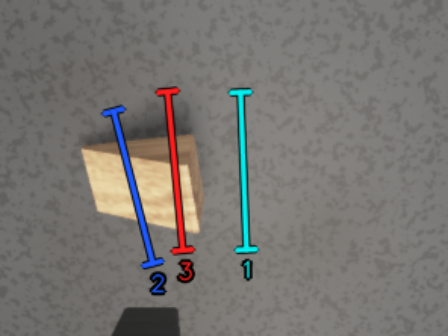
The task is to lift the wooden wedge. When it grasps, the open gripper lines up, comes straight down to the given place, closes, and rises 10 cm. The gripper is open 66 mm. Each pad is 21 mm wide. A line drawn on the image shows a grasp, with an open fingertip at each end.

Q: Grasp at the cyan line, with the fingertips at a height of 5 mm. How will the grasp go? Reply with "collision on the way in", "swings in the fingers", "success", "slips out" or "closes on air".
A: closes on air
